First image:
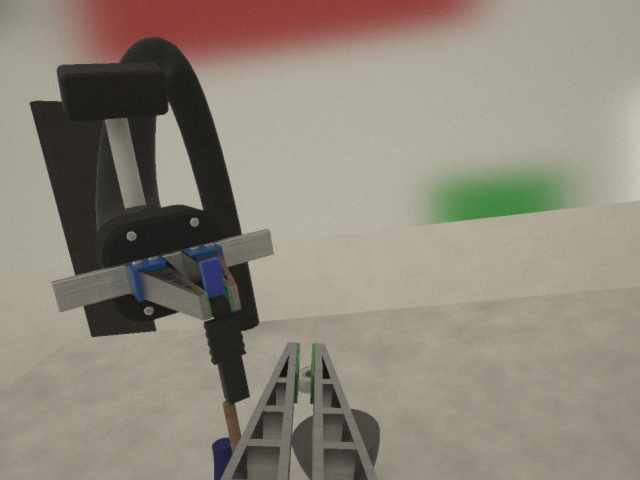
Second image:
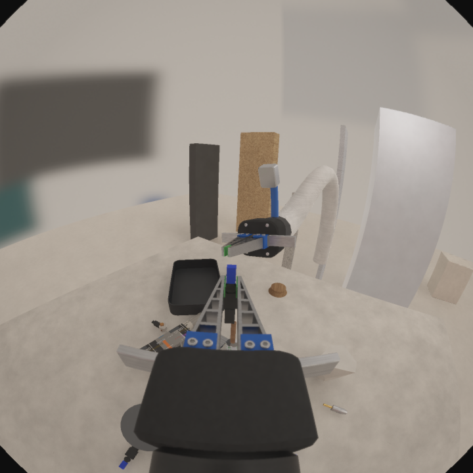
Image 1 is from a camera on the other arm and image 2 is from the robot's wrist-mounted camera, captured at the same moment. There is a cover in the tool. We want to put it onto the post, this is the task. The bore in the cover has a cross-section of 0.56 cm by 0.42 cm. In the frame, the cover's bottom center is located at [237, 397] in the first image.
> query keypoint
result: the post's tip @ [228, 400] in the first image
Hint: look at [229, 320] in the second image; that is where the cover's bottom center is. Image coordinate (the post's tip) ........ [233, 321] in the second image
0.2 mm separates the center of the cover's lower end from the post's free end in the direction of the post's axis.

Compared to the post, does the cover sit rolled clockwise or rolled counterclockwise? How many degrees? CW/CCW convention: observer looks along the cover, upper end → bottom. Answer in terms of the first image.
13° counterclockwise
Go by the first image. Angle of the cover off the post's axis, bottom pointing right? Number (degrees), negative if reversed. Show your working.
Bottom at [237, 397]
50 mm back along its center line: [214, 288]
If it were straight, that would be at [215, 288]
The difference has a component of 0.8 px left
At about 2.49 px/mm, that's 0.8 / 2.49 = 0.3 mm
Its upper end leans asin(0.3 / 50) = 0° that way
Final answer: 0
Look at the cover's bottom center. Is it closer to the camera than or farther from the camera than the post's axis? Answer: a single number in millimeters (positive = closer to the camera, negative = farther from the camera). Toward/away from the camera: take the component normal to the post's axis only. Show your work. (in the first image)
The first image: bottom at [237, 397], post at [228, 400]
The second image: bottom at [229, 320], post at [233, 321]
Let g be the gap along the axis, d the offset away from the first image's camera, and s the offset to the right in the first image
s ≈ 4.1 mm
In the first image it looks 0.2 mm out along the axis: 0.88 g + 0.48 d = 0.2
In the second image it looks 0.8 mm out along the axis: 0.67 g - 0.72 d + 0.16 s = 0.8
Solving: g = 0.2 mm, d = 0.0 mm
Final answer: 0.0
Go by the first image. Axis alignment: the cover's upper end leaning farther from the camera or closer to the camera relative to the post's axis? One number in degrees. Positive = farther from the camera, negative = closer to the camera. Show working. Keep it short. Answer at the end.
If it were straight, the cover would be seen about 62° from end-on
It's seen about 63° from end-on
Its upper end leans 63 - 62 = 1° farther from the camera, so its bottom points closer to the camera
Final answer: 1
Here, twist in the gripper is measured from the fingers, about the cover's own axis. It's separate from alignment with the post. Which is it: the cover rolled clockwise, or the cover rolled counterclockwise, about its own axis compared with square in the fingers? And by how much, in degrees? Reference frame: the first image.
0°
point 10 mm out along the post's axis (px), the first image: [223, 379]
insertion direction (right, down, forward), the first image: [0.14, 0.96, 0.23]
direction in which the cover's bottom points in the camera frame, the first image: [0.15, 0.97, 0.20]
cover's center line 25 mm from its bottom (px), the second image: [230, 301]
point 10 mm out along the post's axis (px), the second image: [234, 314]
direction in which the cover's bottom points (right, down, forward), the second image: [-0.05, 0.91, 0.41]
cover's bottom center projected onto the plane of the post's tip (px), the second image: [229, 320]
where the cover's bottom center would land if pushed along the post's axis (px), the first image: [237, 398]
